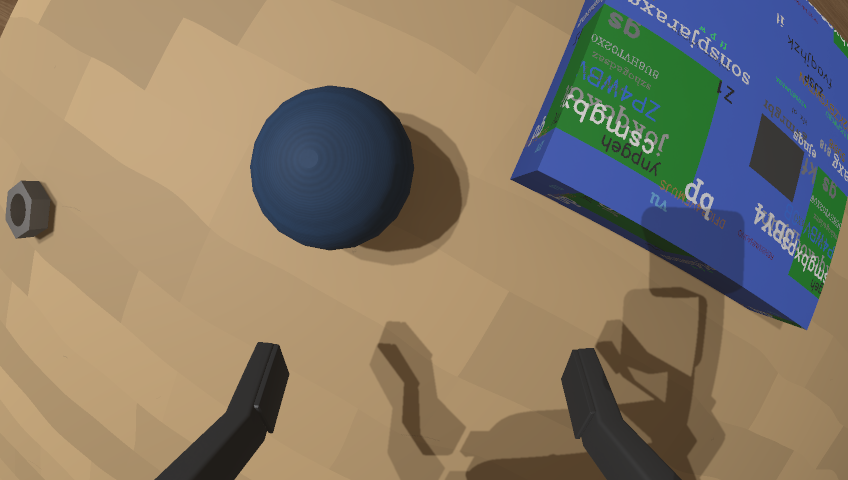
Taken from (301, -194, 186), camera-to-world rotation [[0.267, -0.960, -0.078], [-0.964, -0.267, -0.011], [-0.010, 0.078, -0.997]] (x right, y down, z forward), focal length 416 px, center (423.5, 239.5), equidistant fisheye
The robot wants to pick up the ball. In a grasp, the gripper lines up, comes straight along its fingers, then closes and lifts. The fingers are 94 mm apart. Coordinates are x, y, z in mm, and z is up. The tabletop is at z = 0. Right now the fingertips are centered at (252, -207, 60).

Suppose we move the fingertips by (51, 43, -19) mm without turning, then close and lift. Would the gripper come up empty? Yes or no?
No
